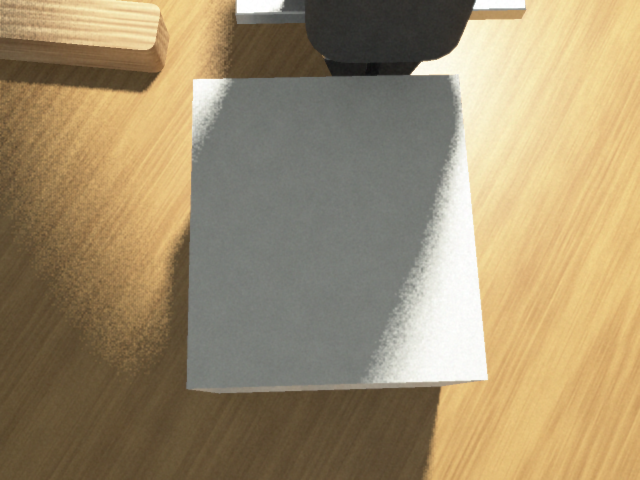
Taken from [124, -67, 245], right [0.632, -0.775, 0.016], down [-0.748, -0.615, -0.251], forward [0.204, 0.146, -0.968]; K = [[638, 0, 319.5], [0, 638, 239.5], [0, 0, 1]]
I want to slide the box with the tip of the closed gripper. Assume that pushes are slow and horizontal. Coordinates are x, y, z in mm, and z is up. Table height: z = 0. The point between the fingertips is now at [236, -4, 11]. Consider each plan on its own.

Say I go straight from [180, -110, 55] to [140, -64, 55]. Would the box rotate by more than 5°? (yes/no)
yes

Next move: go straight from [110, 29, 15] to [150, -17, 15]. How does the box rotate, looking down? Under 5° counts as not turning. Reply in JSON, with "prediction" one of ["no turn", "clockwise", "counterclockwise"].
{"prediction": "no turn"}

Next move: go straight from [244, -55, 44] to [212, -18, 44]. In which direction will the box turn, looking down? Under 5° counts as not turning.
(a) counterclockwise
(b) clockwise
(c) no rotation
a

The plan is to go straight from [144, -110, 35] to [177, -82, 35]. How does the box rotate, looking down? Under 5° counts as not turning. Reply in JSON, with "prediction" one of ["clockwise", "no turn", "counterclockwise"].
{"prediction": "counterclockwise"}

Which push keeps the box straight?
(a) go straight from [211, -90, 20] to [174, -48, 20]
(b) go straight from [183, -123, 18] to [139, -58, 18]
(a)
